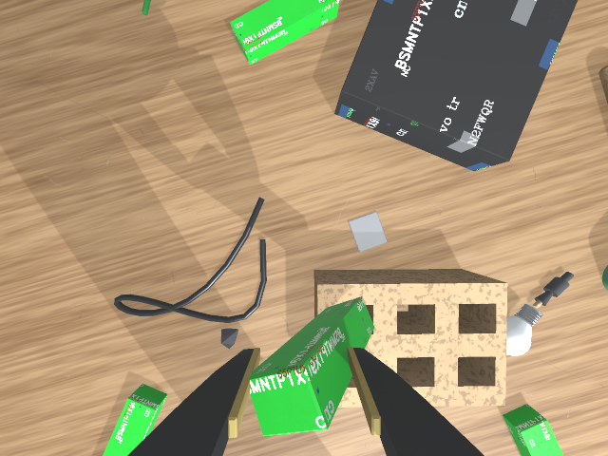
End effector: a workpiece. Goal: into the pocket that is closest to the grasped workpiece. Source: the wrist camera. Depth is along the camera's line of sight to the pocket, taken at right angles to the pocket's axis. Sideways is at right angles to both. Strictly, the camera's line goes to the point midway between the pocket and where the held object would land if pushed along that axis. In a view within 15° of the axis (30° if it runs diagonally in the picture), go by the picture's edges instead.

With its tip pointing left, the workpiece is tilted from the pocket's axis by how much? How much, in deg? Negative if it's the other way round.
-21
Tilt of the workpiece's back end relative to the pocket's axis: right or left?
left
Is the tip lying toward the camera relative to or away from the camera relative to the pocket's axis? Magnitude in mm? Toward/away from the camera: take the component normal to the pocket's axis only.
10.5 mm toward
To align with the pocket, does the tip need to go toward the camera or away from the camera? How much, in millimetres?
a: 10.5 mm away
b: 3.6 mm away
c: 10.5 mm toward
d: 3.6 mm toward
a
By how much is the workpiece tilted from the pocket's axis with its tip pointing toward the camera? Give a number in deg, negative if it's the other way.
-13
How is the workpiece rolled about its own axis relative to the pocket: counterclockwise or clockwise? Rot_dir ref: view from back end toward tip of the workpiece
counterclockwise
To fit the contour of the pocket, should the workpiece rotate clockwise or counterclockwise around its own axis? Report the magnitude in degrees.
23° clockwise
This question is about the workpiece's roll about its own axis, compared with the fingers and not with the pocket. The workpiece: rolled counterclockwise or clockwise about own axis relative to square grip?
counterclockwise
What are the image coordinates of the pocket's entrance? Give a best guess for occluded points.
(354, 319)
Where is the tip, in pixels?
(350, 316)
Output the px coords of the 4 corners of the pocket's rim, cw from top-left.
(335, 305), (373, 304), (373, 334), (335, 334)
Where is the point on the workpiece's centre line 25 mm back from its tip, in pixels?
(338, 331)
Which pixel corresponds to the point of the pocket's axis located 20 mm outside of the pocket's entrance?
(361, 332)
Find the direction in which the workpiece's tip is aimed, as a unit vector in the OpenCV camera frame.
[0.42, 0.00, 0.91]
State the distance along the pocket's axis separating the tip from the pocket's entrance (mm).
16.6
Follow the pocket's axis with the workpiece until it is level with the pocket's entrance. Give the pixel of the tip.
(345, 307)
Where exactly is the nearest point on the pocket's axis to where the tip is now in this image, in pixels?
(359, 330)
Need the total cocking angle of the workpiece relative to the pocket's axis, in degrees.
25
